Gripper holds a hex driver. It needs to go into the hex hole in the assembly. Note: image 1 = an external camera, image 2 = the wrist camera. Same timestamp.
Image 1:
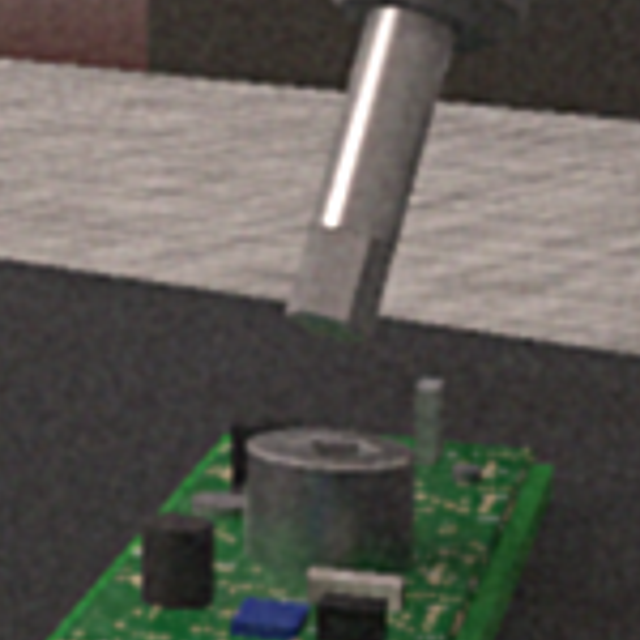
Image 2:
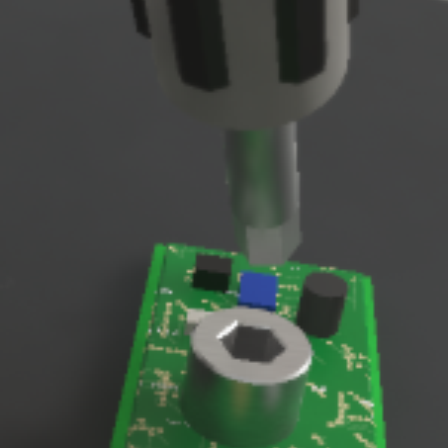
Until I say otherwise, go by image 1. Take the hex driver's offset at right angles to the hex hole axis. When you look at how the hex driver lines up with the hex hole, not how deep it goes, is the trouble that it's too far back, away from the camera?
No
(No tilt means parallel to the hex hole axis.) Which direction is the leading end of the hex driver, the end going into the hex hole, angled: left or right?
left
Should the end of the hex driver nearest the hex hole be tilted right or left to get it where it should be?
right
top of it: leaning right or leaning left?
right
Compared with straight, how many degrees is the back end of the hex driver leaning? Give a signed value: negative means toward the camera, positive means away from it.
+23°
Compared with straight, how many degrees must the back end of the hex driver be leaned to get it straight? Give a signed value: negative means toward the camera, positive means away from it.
-23°
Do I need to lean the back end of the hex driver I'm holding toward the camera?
Yes.
